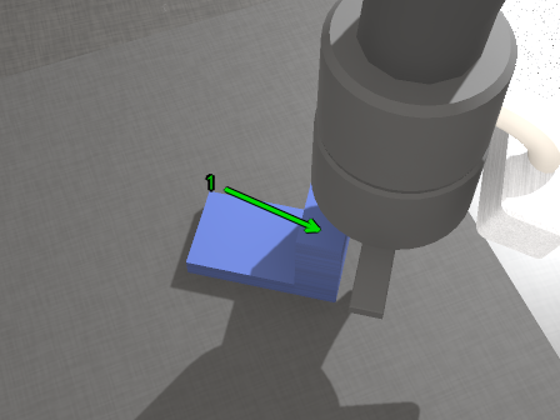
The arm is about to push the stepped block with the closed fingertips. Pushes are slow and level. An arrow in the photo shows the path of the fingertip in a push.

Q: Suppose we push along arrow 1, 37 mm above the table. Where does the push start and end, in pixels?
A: From (226, 189) to (317, 229)

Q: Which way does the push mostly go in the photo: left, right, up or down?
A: right

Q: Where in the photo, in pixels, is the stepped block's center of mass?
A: (299, 237)

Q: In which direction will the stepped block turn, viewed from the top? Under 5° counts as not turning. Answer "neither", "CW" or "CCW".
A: neither
